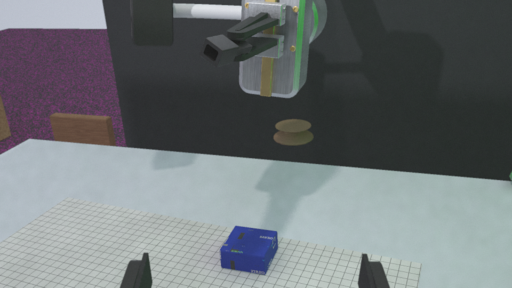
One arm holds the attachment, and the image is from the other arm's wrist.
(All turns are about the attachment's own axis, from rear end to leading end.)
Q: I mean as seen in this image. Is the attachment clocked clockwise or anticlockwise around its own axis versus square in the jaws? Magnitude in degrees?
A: clockwise, 24.7°
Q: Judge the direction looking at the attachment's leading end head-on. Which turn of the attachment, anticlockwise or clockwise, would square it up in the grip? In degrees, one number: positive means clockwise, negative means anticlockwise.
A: -24.7
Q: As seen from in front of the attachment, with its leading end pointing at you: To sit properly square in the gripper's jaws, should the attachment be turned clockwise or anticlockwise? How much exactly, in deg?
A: anticlockwise, 24.7°
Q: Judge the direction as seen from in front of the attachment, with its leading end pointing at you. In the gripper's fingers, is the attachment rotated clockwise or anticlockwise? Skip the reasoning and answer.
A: clockwise
